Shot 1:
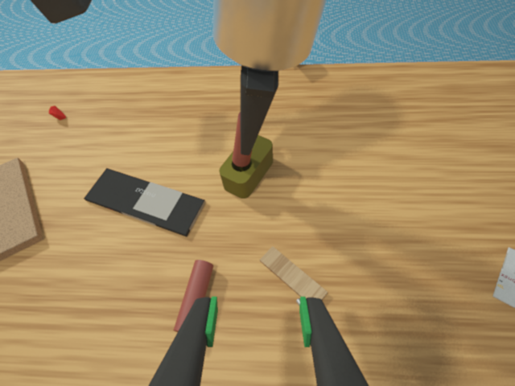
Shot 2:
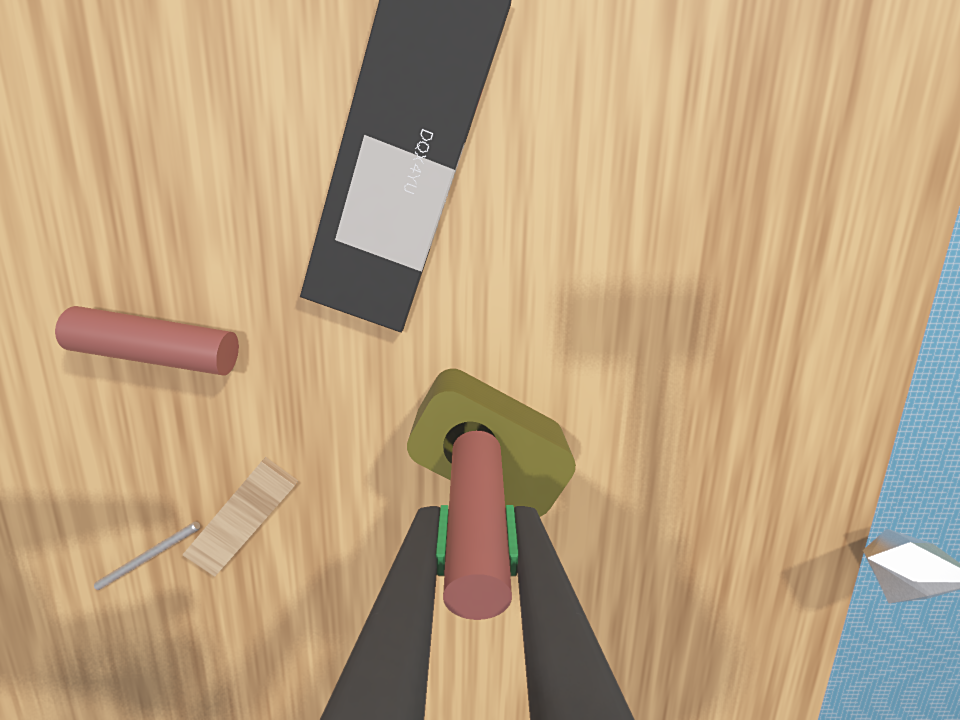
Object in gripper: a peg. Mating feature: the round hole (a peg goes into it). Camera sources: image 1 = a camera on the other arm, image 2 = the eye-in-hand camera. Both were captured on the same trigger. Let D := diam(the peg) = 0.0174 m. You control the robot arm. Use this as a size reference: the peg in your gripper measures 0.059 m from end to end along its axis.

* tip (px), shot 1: (241, 159)
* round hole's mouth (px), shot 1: (241, 163)
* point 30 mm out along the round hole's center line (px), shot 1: (238, 143)
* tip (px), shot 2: (476, 450)
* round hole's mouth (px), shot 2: (470, 446)
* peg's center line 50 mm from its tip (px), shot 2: (477, 568)
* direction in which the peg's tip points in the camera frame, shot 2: [0.00, -0.46, 0.89]
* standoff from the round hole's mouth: 3.5 mm
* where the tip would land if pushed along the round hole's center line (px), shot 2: (476, 446)
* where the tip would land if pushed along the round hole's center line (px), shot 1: (241, 161)
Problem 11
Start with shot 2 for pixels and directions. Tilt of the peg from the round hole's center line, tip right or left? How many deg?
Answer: 0°
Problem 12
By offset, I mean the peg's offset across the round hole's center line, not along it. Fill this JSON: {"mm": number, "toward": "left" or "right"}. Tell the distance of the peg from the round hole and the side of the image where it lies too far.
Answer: {"mm": 2.3, "toward": "right"}
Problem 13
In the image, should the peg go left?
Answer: Yes
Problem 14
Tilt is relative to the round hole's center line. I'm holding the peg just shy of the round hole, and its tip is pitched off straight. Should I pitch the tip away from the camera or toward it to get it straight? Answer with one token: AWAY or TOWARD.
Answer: AWAY
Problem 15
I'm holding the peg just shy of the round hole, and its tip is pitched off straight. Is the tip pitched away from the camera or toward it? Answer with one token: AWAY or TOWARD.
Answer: TOWARD
